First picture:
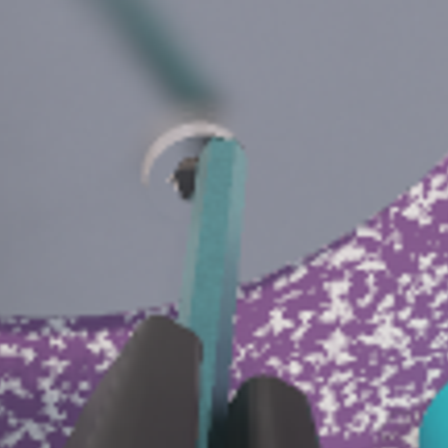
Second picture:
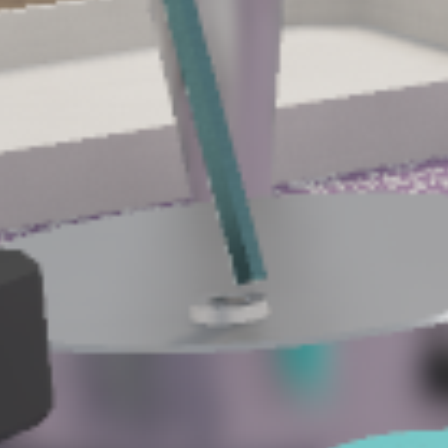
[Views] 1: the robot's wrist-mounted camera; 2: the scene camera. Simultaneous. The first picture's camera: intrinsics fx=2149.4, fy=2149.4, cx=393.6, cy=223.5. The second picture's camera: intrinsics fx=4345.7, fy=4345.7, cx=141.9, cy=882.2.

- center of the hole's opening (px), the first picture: [197, 178]
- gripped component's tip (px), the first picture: [223, 156]
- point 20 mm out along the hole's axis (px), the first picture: [242, 291]
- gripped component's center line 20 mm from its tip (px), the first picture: [214, 238]
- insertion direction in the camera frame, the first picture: [-0.29, -0.56, 0.78]
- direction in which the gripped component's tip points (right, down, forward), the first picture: [-0.03, -0.41, 0.91]
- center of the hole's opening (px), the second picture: [228, 299]
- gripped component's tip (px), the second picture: [251, 282]
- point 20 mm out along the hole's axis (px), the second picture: [217, 158]
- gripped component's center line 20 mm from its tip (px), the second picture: [215, 143]
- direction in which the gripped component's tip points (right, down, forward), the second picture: [0.26, 0.96, 0.07]
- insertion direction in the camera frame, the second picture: [0.09, 0.93, 0.35]
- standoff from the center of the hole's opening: 2 mm
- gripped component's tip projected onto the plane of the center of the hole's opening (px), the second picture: [252, 293]
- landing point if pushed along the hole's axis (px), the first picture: [219, 147]
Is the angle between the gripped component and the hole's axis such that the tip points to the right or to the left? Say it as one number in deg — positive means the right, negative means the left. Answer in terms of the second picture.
10
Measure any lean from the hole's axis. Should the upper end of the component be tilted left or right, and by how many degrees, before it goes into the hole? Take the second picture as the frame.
Right, 10 degrees
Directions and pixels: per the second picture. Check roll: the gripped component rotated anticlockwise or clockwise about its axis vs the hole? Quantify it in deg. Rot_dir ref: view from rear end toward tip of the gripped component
anticlockwise, 2°
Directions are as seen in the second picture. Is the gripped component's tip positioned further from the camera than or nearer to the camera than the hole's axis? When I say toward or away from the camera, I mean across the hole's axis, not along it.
further
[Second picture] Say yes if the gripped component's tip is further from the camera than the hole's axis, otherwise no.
yes
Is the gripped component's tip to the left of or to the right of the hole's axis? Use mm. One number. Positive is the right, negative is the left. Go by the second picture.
3
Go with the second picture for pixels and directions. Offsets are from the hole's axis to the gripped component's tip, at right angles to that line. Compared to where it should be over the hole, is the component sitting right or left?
right
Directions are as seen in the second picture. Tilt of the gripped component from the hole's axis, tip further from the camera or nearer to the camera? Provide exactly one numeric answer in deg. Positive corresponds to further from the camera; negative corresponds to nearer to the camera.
-16
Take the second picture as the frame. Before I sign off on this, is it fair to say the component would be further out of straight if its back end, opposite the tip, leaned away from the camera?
Yes
